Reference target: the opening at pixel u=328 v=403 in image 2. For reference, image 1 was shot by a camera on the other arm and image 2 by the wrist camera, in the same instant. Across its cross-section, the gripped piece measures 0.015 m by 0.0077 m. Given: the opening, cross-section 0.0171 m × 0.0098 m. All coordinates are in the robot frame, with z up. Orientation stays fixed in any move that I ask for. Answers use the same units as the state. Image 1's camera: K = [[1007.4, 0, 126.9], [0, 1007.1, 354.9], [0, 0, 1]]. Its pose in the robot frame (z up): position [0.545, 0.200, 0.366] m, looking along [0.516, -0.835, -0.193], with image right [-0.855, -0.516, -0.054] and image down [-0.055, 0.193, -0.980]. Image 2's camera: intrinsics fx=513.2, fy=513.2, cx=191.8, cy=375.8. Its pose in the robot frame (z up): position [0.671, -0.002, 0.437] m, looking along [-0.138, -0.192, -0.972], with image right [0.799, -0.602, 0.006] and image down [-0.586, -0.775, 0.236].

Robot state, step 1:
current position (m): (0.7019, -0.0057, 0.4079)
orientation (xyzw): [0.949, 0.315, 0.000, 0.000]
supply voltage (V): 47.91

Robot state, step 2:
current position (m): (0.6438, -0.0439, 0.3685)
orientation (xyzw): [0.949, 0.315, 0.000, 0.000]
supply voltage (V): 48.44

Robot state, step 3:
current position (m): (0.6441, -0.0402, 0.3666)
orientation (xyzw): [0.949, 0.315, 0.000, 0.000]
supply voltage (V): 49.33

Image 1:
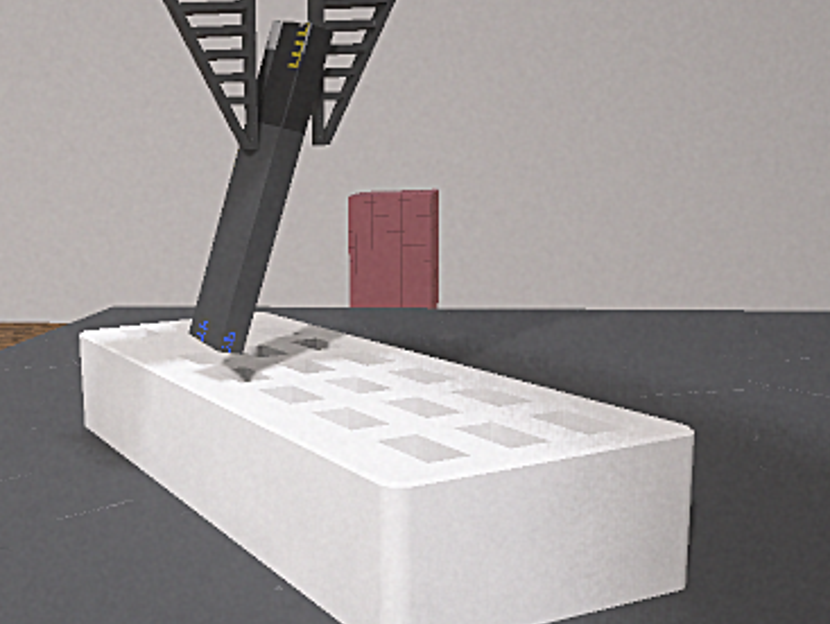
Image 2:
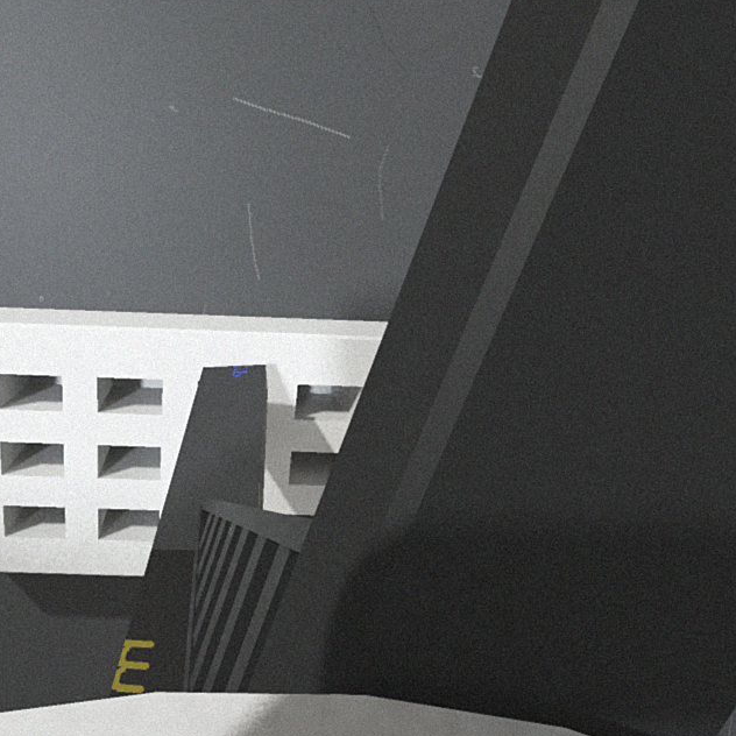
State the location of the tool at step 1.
(0.7019, -0.0057, 0.4079)
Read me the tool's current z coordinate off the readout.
0.3666
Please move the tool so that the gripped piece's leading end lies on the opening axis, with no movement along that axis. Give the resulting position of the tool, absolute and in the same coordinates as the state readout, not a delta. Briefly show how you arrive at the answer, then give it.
Now at (0.6441, -0.0402, 0.3666)
Move by (0.0150, -0.0222, 0.0000)
x: 0.6441 + 0.0150 = 0.6591
y: -0.0402 - 0.0222 = -0.0624
z: 0.3666 + 0.0000 = 0.3666
Answer: (0.6591, -0.0624, 0.3666)
